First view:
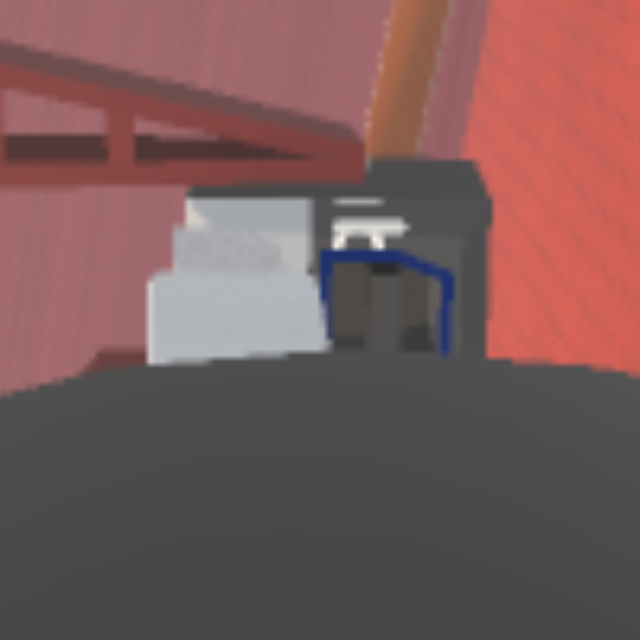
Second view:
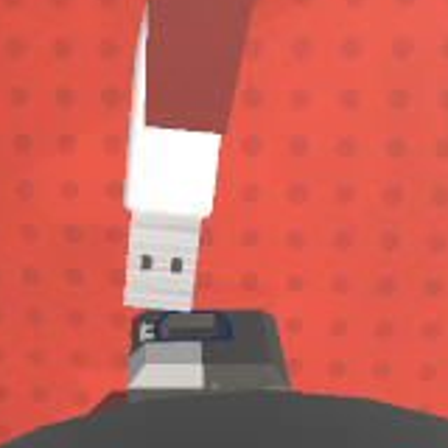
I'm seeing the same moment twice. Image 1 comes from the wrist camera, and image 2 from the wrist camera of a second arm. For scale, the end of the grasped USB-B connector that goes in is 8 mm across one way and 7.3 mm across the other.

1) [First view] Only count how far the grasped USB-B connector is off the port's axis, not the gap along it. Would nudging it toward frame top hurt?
Yes
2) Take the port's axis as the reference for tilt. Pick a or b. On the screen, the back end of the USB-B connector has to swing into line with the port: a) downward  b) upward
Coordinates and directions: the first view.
b
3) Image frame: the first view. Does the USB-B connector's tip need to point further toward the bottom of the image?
Yes
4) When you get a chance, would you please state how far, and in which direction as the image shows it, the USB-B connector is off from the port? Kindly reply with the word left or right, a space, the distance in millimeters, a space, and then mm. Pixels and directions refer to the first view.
left 11.2 mm
